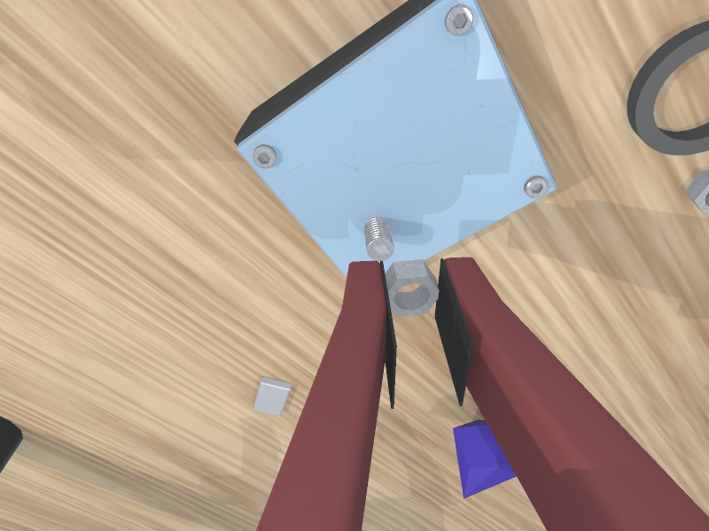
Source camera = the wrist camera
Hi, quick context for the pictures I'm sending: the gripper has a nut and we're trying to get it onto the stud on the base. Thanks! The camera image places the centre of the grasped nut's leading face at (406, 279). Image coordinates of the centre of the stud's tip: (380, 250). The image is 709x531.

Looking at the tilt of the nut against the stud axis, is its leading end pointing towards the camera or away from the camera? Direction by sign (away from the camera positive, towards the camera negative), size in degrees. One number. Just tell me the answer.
-4
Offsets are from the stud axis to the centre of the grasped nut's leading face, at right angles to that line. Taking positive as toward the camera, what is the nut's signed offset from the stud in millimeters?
-1 mm
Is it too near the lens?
No
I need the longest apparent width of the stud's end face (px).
27 px
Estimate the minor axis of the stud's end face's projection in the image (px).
22 px
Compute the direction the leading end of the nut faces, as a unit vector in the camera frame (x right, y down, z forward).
[-0.09, -0.63, 0.77]
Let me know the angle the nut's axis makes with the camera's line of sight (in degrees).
42 degrees
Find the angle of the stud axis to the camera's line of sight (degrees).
34 degrees
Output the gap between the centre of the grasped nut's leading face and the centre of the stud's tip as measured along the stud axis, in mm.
14 mm
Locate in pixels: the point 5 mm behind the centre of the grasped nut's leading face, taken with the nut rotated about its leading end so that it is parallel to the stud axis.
(409, 291)
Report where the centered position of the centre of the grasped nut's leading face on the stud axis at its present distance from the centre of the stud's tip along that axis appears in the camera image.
(386, 279)
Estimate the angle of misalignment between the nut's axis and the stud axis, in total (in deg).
4 degrees
